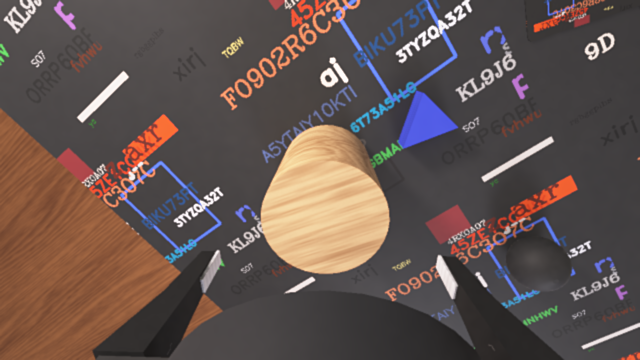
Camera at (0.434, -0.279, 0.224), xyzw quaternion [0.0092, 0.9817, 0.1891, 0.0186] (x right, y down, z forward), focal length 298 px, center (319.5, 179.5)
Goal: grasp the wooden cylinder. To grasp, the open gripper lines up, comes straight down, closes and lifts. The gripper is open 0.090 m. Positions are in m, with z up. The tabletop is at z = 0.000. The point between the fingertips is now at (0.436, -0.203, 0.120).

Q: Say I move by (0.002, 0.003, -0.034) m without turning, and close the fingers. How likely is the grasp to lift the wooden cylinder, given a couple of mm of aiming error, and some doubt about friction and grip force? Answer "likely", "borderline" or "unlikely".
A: borderline

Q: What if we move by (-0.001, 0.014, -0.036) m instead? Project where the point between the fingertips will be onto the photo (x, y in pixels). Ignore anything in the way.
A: (331, 239)

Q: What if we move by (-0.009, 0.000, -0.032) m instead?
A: (345, 220)

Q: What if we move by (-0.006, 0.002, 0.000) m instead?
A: (341, 263)

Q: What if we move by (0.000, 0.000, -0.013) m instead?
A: (327, 241)

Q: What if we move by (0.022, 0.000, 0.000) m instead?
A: (274, 258)

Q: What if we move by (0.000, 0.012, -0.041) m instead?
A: (328, 231)

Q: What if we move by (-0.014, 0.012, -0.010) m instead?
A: (358, 268)

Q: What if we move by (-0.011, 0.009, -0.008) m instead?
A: (352, 264)
